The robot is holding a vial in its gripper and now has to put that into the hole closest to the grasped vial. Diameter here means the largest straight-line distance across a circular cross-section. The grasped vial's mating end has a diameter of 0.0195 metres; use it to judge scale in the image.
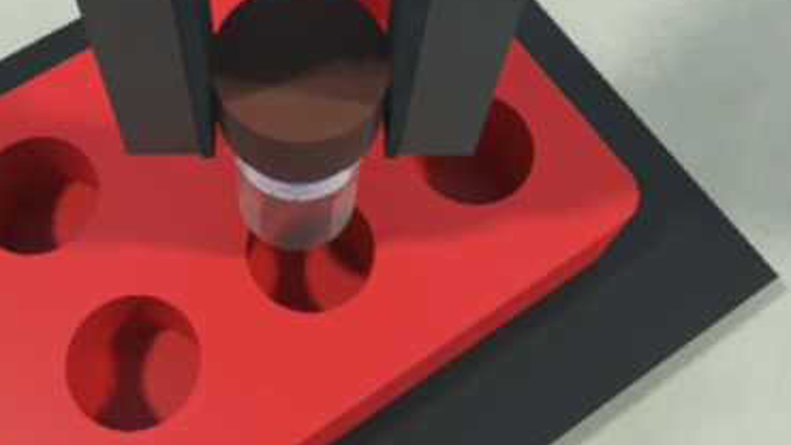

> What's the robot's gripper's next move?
Move the vial 2.6 mm to the right and 6.8 mm toward the viewer. Then slide it straight in.
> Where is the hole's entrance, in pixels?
(310, 249)
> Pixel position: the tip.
(296, 197)
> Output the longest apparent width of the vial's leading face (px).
103
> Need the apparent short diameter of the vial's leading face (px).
96
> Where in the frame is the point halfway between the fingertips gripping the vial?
(299, 112)
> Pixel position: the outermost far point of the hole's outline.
(311, 188)
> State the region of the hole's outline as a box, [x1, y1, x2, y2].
[246, 188, 375, 313]
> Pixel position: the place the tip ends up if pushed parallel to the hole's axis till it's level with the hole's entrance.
(296, 211)
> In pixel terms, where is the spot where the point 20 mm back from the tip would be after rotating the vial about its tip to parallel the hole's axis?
(296, 150)
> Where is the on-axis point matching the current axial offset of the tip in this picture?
(311, 236)
